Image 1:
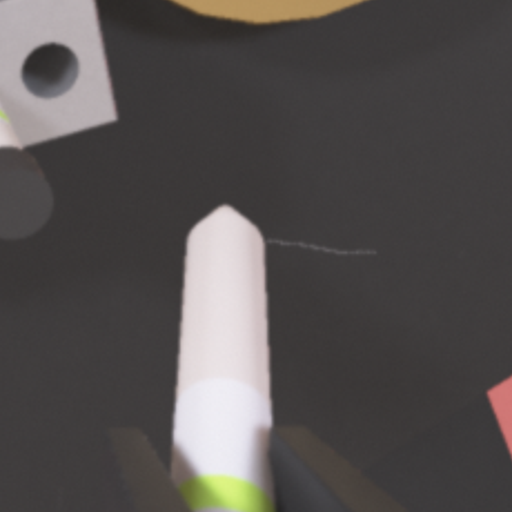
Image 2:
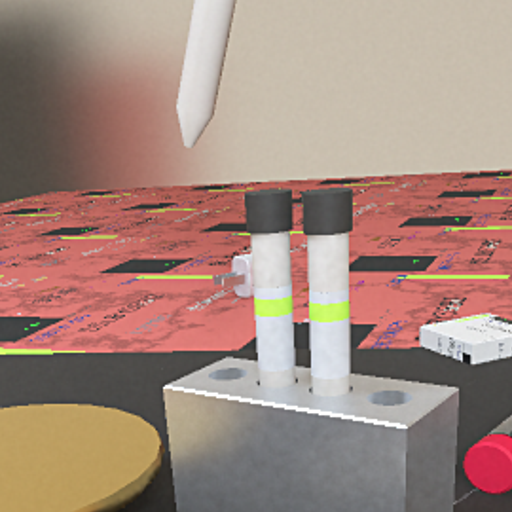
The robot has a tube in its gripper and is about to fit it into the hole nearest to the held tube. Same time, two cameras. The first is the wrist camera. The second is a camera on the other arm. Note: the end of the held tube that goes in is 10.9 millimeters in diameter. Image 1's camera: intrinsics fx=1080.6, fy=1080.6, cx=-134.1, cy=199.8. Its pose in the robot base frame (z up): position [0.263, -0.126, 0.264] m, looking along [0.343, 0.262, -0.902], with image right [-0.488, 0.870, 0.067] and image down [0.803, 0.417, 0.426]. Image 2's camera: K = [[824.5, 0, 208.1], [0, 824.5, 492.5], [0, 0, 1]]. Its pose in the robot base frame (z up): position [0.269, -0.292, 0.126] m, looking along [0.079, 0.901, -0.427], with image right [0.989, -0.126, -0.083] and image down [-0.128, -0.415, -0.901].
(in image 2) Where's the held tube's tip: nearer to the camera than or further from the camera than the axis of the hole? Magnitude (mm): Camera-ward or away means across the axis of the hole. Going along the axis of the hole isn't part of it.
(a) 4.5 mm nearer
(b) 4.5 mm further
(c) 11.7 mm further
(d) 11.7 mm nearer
c
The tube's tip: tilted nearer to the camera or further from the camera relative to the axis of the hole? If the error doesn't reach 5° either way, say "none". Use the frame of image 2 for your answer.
Further
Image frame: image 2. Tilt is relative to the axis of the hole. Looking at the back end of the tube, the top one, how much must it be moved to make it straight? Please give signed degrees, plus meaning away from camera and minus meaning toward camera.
+13°
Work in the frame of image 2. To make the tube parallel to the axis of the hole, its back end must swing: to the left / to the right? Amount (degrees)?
Left, 16°
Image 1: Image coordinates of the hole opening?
(50, 71)
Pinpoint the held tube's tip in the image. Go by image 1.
(225, 213)
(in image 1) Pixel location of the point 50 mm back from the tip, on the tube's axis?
(222, 424)
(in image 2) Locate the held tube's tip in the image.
(188, 146)
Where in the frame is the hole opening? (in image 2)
(228, 374)
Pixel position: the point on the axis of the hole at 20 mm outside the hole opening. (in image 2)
(223, 310)
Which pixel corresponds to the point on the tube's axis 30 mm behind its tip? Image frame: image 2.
(209, 32)
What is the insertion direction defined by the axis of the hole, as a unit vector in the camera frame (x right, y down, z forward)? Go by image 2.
[0.08, 0.90, 0.43]
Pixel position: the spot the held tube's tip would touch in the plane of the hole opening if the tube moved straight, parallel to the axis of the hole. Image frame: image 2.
(207, 365)
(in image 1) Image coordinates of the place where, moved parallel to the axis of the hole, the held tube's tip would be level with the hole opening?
(111, 77)
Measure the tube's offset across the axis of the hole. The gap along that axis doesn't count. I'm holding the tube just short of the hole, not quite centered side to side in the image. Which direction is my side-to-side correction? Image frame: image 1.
Leftward.
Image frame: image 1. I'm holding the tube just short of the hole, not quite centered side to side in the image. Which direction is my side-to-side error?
Rightward.
